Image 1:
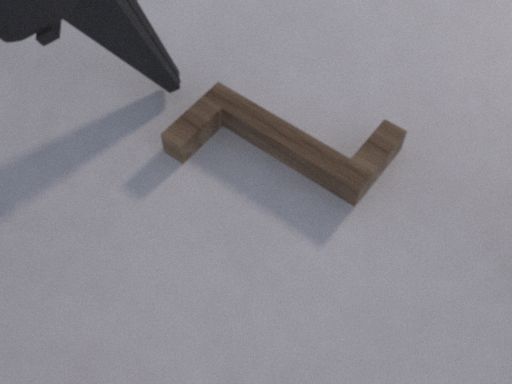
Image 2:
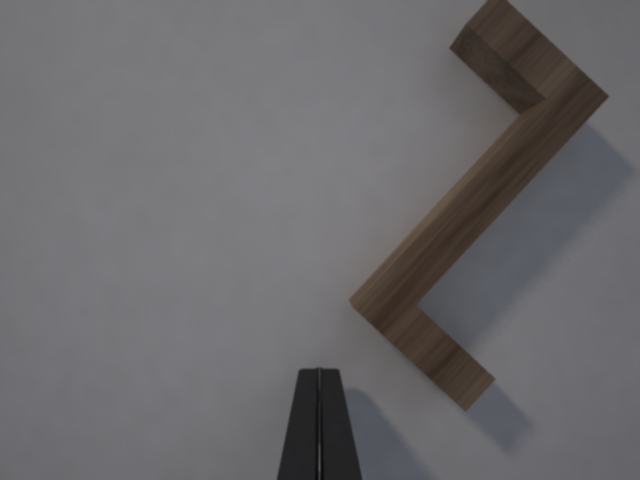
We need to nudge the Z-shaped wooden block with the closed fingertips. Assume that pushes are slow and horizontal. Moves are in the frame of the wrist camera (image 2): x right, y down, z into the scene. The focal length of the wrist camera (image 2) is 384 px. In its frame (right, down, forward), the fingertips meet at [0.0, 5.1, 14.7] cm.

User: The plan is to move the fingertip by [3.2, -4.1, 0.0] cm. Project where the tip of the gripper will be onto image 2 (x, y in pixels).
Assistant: [401, 266]

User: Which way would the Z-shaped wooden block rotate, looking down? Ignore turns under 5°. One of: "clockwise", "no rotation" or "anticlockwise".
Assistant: no rotation
